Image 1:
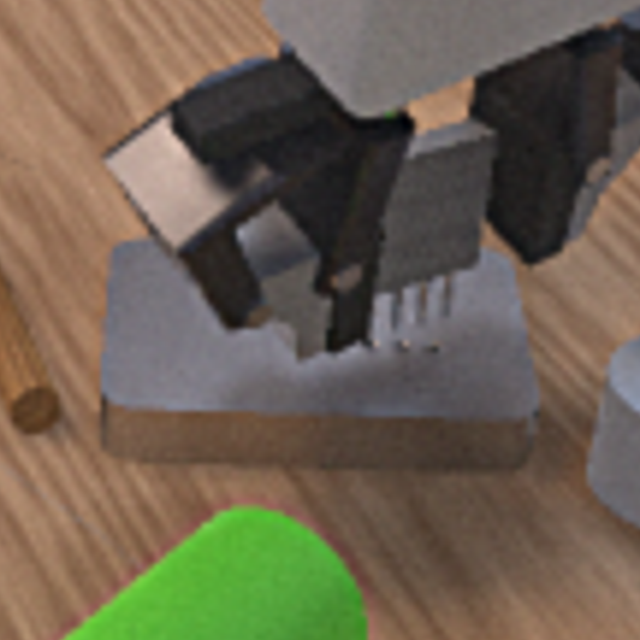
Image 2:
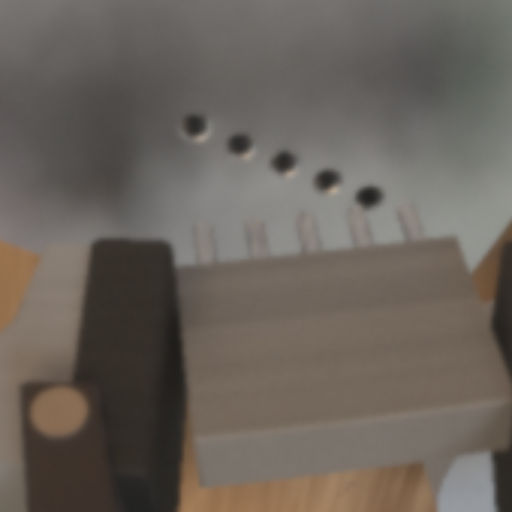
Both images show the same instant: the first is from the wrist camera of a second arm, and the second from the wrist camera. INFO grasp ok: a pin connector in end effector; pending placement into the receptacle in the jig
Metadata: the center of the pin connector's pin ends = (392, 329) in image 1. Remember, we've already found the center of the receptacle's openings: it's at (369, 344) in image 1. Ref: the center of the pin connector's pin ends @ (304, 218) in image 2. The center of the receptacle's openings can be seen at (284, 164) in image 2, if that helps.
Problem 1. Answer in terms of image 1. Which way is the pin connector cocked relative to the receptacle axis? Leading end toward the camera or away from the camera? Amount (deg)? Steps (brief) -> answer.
Leading end at (392, 329)
30 mm back along its center line: (412, 156)
If it were straight, that would be at (413, 157)
The difference has a component of 1.1 px away from the camera
At about 3.09 px/mm, that's 1.1 / 3.09 = 0.4 mm
Its back end leans asin(0.4 / 30) = 1° that way, so its leading end points toward the camera
=> toward, 1°
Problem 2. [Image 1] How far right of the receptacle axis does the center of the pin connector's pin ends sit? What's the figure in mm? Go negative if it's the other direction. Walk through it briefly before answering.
Leading end at (392, 329), receptacle at (369, 344)
Gap along the axis ≈ 4.3 mm
Pushed straight in, it lands at (389, 352)
Its miss has a component of 21.3 px right
Scale that way ≈ 6.24 px/mm
Offset = 21.3 / 6.24 = 3.4 mm
=> 3.4
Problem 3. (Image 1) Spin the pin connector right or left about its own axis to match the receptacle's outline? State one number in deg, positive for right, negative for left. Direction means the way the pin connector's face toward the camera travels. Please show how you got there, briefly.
Across its leading end, its midline runs from (334, 347) to (448, 312)
Matched to the receptacle, that would run from (322, 327) to (462, 331)
So it's rolled about 32° right
=> -32
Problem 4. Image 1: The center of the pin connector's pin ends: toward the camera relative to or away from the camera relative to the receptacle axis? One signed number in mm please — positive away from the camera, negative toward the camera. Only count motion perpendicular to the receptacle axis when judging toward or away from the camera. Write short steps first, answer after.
Image 1: leading end at (392, 329), receptacle at (369, 344)
Image 2: leading end at (304, 218), receptacle at (284, 164)
Let g be the gap along the axis, d the offset away from image 1's camera, and s the offset to the right in image 1
s ≈ 3.4 mm
In image 1 it looks 2.6 mm out along the axis: 0.85 g + 0.52 d = 2.6
In image 2 it looks 5.7 mm out along the axis: 0.58 g - 0.56 d + 0.59 s = 5.7
Solving: g = 4.3 mm, d = -2.1 mm
=> -2.1
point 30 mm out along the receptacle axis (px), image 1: (388, 175)
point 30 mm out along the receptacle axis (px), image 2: (328, 368)
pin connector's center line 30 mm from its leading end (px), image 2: (354, 430)
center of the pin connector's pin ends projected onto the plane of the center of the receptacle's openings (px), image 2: (299, 193)
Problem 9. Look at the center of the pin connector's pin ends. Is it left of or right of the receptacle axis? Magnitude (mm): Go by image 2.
right, 0.8 mm
